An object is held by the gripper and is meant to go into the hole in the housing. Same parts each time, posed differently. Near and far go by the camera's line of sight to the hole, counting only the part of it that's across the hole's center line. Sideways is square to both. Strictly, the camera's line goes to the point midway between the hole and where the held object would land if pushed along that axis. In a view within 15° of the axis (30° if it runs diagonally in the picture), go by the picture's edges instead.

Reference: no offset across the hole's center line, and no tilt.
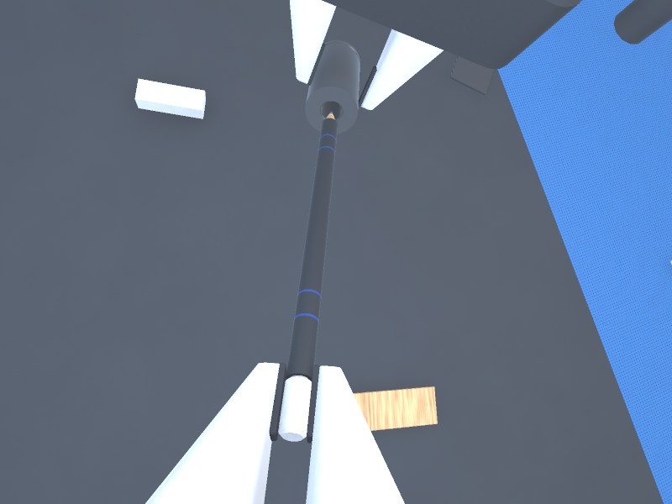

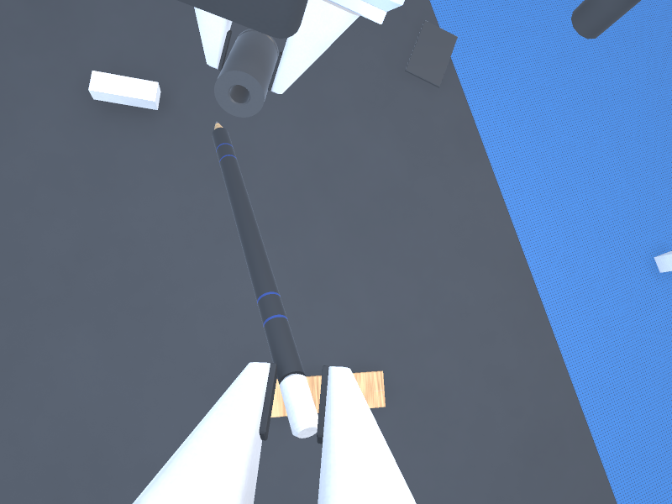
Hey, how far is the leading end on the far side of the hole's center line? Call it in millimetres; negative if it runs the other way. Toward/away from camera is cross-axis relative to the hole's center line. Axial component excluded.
+3.6

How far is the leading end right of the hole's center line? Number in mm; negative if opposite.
-4.6

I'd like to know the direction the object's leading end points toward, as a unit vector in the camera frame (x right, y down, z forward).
[-0.31, -0.68, 0.66]

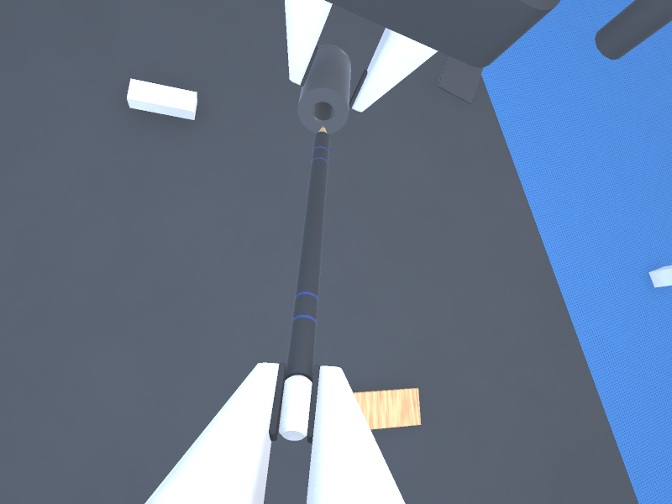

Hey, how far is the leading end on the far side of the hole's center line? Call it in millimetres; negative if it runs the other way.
+3.4

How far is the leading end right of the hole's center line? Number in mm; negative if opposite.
+1.0

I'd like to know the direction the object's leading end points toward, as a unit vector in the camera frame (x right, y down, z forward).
[0.03, -0.68, 0.73]

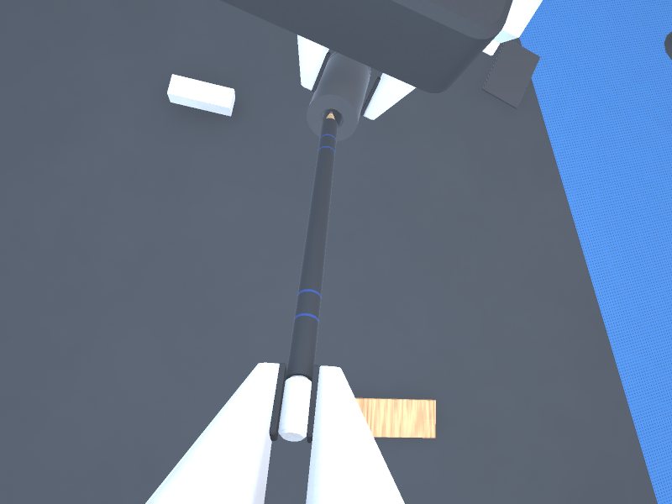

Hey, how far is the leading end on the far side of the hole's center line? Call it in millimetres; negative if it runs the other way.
-4.0

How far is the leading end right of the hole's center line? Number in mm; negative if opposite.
-1.3

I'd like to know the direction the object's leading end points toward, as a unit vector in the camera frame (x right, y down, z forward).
[0.06, -0.72, 0.69]

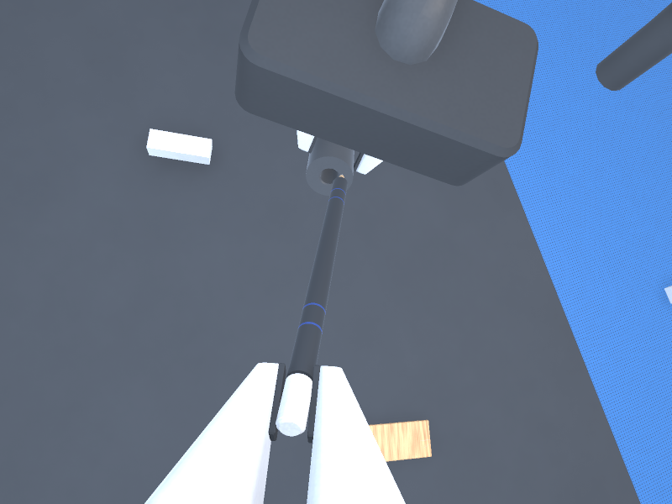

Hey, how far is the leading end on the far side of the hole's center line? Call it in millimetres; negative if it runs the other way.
-4.9

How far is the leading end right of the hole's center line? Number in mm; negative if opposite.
+6.2

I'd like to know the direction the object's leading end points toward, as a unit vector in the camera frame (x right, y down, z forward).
[0.09, -0.53, 0.84]

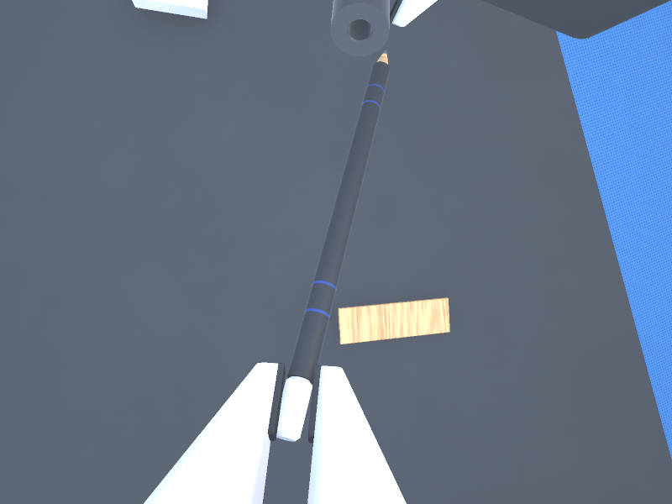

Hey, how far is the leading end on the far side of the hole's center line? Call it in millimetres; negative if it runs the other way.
+1.4

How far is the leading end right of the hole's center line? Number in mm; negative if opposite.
+10.5

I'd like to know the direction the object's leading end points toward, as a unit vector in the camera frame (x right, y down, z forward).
[0.22, -0.85, 0.49]
